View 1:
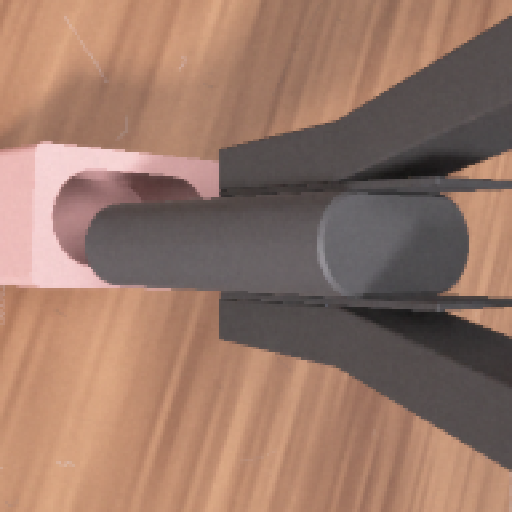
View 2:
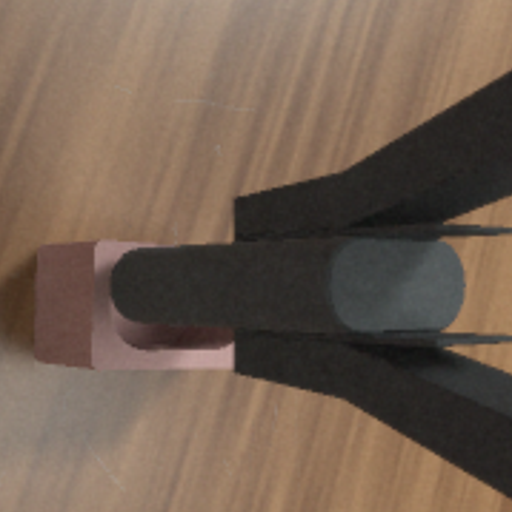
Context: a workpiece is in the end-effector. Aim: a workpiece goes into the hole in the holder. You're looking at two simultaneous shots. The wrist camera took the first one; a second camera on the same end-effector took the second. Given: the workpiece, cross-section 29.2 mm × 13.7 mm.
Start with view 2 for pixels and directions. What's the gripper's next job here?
Turn the workpiece 2 degrees clockwise, as seen from its rear end. Shift the workpiece 4 mm toward the bottom of the picture and 3 mm away from the viewer. Then slide it straight in.

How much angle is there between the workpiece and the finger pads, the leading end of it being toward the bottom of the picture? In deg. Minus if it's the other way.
0
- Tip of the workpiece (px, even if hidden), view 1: (156, 244)
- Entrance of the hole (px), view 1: (134, 220)
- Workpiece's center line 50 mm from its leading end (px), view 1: (371, 243)
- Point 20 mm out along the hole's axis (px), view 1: (206, 217)
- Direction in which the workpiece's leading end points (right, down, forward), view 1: [-0.63, 0.01, 0.78]
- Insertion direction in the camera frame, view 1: [-0.63, 0.00, 0.78]
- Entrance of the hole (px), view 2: (182, 307)
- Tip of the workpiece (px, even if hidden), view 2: (176, 285)
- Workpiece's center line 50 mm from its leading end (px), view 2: (374, 285)
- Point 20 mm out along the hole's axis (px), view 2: (250, 309)
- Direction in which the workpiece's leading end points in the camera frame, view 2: [-0.63, 0.00, 0.78]
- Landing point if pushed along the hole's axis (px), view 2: (169, 285)
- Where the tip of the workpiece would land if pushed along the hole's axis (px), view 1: (149, 244)

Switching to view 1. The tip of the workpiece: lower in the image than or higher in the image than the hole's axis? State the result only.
Lower

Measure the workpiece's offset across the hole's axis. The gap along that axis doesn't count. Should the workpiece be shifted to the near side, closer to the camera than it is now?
Yes

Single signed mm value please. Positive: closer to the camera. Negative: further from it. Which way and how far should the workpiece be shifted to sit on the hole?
3
